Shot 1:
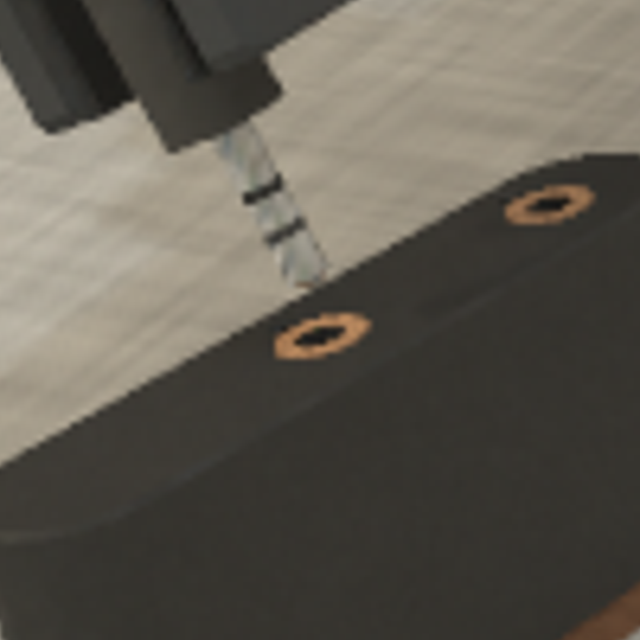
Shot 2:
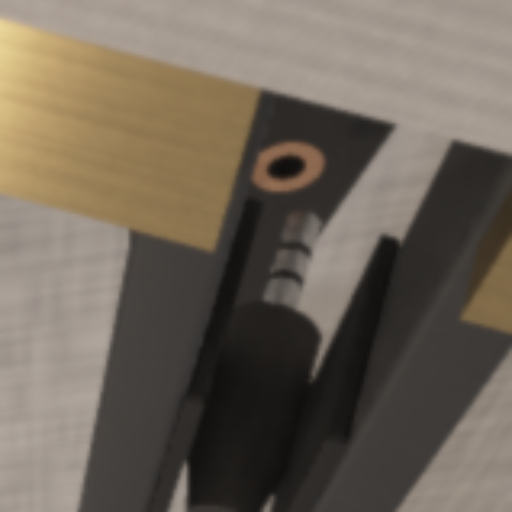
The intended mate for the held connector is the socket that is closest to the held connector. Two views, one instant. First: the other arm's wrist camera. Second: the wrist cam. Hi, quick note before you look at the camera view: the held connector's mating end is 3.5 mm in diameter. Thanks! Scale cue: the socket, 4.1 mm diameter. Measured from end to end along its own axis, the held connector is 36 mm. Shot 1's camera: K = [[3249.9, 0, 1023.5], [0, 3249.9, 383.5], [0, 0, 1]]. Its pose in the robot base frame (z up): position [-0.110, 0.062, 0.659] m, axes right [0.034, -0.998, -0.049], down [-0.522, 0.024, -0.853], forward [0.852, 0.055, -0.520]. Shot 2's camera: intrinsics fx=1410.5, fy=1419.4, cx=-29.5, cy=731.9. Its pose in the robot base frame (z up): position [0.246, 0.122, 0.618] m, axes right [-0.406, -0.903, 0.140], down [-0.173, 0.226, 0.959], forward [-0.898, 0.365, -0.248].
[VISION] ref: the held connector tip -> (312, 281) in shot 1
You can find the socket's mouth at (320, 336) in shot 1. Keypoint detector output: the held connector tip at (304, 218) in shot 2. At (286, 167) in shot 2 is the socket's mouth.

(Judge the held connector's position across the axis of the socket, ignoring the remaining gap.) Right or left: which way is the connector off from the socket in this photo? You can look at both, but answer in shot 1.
It's off to the right.
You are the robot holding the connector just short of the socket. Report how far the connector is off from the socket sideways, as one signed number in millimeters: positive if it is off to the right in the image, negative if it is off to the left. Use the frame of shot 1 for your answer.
+0.6 mm
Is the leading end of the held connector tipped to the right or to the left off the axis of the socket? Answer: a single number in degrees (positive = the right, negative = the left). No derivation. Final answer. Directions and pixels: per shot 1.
12
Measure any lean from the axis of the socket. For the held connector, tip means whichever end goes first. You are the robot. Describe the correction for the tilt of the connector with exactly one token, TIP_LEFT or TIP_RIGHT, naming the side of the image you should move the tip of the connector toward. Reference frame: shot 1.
TIP_LEFT
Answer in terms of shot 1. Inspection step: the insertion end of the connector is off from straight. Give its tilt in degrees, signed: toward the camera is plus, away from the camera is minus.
12°
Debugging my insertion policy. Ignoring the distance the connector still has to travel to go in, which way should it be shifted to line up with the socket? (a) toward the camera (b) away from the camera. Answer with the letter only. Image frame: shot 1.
b
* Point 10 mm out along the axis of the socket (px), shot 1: (286, 222)
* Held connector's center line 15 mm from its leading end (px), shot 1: (220, 111)
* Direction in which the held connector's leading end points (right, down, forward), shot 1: [0.42, 0.86, 0.28]
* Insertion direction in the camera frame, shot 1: [0.17, 0.89, 0.43]
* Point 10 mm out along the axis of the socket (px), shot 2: (291, 250)
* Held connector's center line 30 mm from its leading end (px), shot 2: (233, 470)
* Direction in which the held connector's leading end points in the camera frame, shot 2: [0.30, -0.92, 0.26]
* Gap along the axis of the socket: 5.4 mm
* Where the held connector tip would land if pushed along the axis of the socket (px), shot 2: (301, 173)
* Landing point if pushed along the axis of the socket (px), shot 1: (331, 343)
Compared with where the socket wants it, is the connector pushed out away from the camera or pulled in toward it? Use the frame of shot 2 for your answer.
Pushed out
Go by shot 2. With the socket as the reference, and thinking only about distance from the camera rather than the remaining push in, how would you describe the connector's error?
Further from the camera than the target
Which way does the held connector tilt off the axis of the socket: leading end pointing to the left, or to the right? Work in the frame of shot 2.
Right
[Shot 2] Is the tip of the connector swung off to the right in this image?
Yes.
